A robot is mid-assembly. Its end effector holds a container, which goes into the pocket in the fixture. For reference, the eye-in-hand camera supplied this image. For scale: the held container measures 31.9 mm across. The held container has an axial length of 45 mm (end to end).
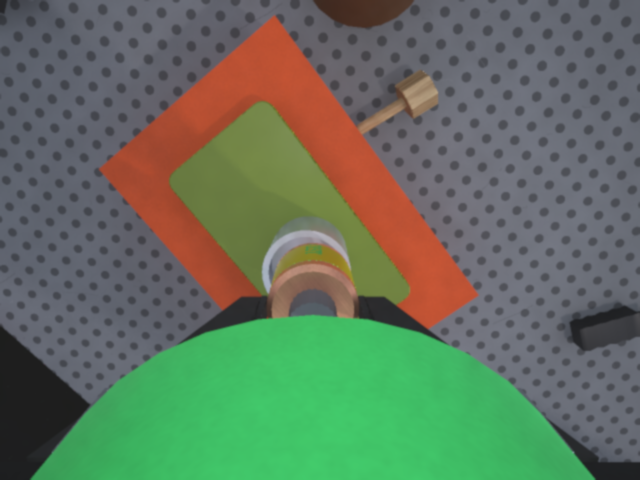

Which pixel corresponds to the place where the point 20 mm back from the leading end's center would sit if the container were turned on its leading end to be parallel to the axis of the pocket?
(311, 296)
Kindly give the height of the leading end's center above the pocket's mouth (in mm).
8
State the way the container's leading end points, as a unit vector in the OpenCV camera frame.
[0.00, -0.23, 0.97]
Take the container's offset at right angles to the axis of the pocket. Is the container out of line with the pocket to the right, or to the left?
right
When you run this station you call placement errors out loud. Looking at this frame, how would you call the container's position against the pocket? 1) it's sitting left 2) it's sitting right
2
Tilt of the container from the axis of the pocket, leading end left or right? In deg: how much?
1.3° left
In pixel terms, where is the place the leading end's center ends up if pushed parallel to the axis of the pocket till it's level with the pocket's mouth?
(313, 272)
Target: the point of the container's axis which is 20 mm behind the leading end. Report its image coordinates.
(312, 296)
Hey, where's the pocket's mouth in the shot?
(306, 273)
